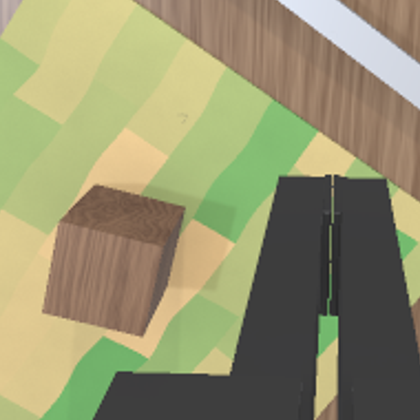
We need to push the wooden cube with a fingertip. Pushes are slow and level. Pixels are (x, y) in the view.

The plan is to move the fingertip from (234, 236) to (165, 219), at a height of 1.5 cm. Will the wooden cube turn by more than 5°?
Yes.
